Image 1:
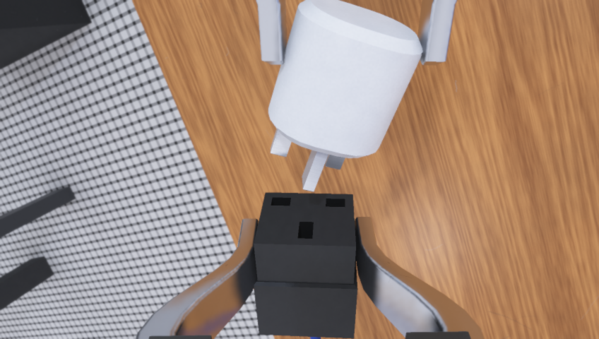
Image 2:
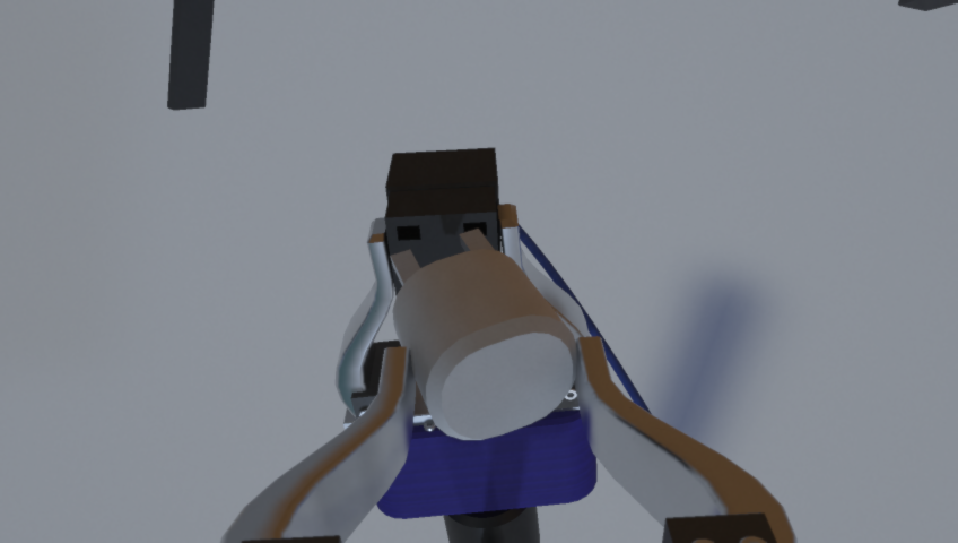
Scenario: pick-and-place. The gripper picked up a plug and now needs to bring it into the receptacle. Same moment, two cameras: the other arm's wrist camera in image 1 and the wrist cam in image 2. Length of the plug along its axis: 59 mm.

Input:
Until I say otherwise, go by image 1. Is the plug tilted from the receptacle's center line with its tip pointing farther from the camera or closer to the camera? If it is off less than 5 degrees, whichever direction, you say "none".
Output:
none
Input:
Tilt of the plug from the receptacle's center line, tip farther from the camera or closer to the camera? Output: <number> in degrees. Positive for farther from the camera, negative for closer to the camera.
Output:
0
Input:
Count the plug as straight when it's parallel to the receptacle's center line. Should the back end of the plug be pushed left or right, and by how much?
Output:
Left, 18°
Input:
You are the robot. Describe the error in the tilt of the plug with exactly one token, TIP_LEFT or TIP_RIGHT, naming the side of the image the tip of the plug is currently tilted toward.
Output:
TIP_LEFT
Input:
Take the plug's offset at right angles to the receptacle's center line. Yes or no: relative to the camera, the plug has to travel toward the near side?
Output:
Yes
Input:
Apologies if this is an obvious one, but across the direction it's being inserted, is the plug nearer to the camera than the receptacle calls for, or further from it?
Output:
further
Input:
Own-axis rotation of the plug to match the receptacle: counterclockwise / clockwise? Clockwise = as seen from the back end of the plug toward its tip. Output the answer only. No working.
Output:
clockwise
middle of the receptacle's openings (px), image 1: (306, 217)
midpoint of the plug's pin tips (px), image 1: (306, 173)
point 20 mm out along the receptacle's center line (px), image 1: (306, 173)
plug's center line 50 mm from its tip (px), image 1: (353, 45)
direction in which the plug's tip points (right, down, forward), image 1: [-0.30, 0.80, 0.51]
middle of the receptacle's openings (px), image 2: (444, 255)
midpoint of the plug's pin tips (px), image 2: (441, 272)
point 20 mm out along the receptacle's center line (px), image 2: (442, 289)
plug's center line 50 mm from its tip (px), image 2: (496, 365)
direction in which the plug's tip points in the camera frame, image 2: [-0.33, -0.47, 0.81]
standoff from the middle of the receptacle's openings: 17.3 mm
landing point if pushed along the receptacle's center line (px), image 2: (442, 244)
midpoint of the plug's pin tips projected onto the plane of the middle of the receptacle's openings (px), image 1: (307, 209)
